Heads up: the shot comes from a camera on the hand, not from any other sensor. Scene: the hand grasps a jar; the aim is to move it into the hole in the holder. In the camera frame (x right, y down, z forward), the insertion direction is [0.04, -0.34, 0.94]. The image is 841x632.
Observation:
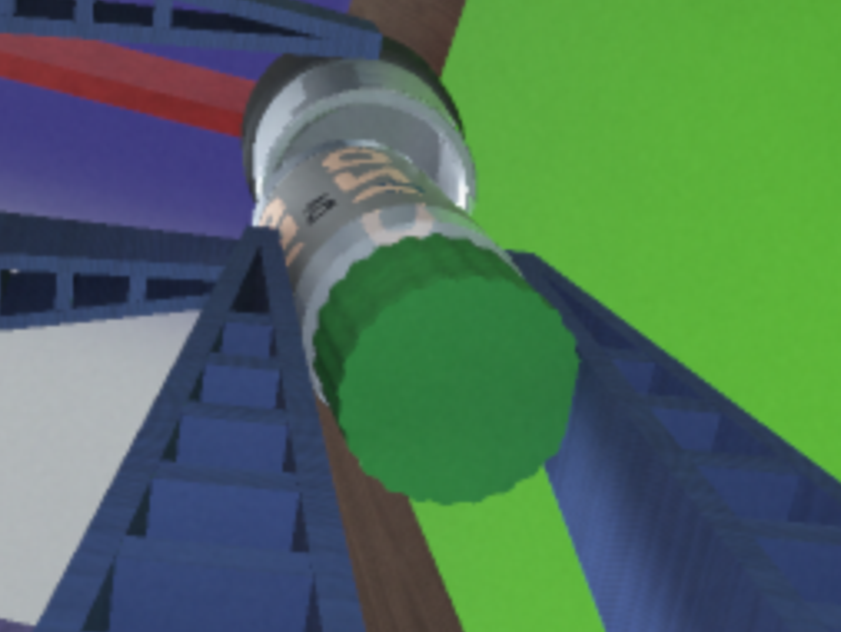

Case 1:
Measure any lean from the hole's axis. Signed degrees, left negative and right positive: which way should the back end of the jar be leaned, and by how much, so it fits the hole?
-7°
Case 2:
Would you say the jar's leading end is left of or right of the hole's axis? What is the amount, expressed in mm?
left, 4.2 mm
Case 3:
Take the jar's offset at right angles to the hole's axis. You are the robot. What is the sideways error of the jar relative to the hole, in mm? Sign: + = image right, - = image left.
-4.2 mm
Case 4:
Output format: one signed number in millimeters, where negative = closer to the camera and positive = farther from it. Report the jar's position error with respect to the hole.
-1.8
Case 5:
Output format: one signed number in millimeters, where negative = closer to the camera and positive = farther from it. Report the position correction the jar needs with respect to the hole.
1.8
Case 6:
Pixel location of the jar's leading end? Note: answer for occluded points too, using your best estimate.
[341, 226]
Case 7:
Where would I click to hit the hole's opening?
[367, 195]
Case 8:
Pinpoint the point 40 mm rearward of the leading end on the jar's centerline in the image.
[431, 352]
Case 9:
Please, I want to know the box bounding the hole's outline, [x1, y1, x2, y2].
[275, 106, 460, 279]
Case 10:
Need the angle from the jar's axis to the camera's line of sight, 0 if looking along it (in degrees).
21°
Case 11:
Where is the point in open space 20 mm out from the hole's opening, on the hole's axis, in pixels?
[386, 252]
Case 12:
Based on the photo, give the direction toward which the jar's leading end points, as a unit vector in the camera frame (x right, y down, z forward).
[-0.07, -0.29, 0.96]
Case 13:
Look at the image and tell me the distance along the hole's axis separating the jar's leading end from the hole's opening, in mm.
12.4 mm
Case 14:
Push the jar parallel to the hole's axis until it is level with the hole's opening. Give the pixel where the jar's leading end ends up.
[332, 192]
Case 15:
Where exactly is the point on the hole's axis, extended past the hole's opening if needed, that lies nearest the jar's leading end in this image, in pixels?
[378, 229]
